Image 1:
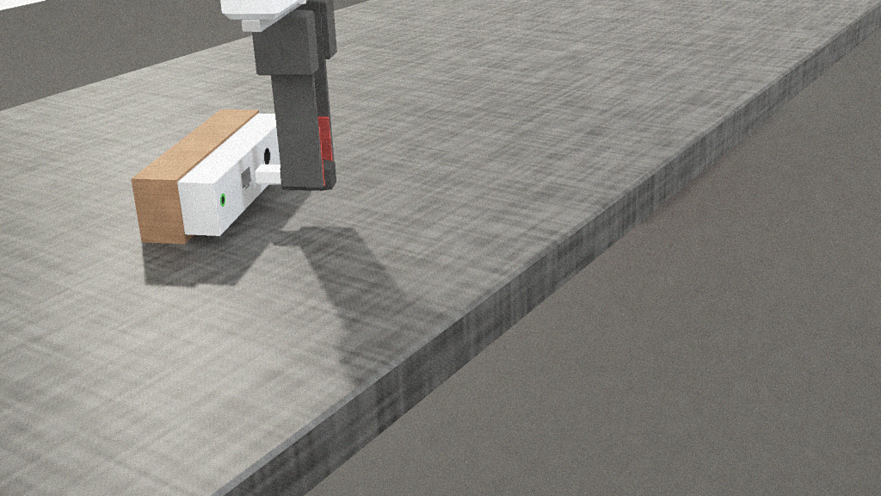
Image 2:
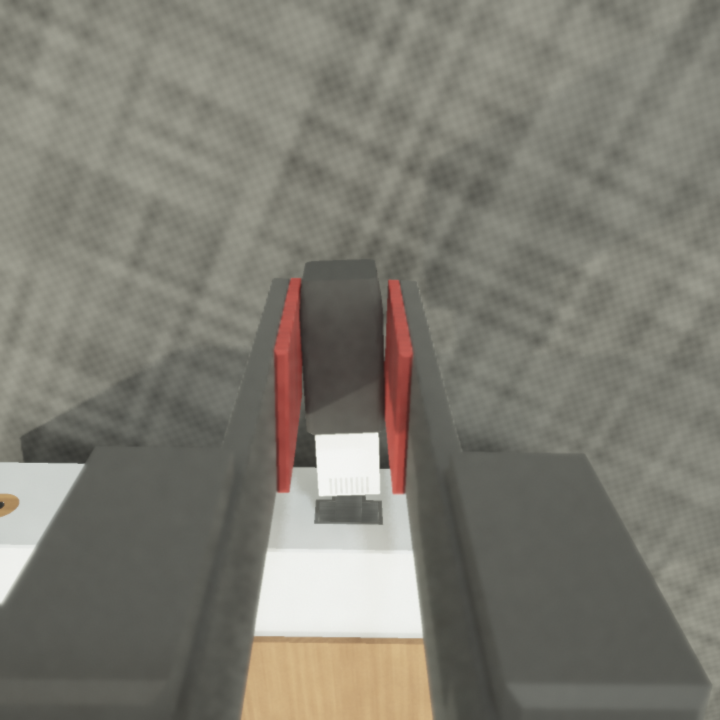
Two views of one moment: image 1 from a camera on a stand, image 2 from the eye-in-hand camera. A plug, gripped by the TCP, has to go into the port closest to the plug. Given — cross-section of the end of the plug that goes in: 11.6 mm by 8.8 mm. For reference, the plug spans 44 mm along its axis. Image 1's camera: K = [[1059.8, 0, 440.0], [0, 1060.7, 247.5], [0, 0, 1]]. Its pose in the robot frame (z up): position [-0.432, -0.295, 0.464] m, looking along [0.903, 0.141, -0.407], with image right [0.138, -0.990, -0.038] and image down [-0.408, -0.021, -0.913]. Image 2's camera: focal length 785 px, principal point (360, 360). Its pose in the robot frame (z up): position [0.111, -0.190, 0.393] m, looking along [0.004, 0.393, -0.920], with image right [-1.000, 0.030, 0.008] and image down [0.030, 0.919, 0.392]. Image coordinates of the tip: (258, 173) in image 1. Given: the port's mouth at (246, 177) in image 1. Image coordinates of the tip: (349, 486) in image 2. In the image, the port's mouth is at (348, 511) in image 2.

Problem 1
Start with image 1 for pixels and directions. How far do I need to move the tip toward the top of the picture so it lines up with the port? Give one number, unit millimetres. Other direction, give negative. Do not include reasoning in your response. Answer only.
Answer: -2.3

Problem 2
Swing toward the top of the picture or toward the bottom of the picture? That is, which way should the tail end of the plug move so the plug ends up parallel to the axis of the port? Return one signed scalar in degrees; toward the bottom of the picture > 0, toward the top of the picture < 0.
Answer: 0

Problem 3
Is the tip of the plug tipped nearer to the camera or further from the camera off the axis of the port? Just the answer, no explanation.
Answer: Nearer

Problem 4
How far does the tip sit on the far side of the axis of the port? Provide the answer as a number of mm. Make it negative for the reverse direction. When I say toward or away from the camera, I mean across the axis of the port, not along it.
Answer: -0.9

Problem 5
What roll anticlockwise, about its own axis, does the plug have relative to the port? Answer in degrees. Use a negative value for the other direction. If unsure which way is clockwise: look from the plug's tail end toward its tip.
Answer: 0
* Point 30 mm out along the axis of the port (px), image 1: (296, 178)
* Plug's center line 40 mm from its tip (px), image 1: (326, 175)
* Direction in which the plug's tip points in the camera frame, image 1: [-0.99, -0.03, 0.13]
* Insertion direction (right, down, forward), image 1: [-0.98, -0.04, 0.19]
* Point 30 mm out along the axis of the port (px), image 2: (351, 376)
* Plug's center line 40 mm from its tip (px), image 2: (340, 290)
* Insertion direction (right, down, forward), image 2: [-0.02, 0.92, 0.39]
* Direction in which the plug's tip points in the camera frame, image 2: [0.03, 0.92, 0.38]
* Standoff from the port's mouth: 7.6 mm
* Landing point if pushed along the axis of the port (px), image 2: (348, 518)
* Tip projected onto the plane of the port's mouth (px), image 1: (245, 173)

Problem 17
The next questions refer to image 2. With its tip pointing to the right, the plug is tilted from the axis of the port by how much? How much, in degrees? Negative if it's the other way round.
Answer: 3
